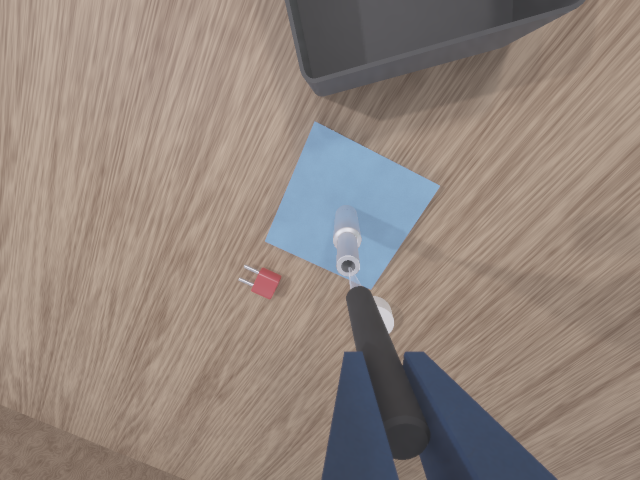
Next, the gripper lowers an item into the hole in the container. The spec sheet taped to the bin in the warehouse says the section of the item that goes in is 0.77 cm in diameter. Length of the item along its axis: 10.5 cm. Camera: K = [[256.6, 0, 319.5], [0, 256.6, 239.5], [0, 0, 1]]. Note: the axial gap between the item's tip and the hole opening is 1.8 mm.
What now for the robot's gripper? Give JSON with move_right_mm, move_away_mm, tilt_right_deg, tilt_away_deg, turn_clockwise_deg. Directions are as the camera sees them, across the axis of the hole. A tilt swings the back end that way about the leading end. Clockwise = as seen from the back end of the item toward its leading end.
{"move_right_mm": -1.0, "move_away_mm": -0.1, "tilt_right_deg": -5, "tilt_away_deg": 8, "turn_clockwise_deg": 0}
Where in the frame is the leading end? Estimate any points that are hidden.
(349, 267)
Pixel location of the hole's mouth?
(348, 266)
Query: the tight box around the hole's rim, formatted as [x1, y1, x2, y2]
[341, 260, 355, 272]
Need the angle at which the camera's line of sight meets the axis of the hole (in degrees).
29°
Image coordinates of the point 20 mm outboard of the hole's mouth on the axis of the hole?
(348, 284)
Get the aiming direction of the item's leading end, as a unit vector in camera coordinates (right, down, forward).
[0.00, -0.26, 0.97]
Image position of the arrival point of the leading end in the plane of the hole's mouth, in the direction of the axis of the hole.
(349, 266)
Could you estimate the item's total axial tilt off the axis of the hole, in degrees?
9°
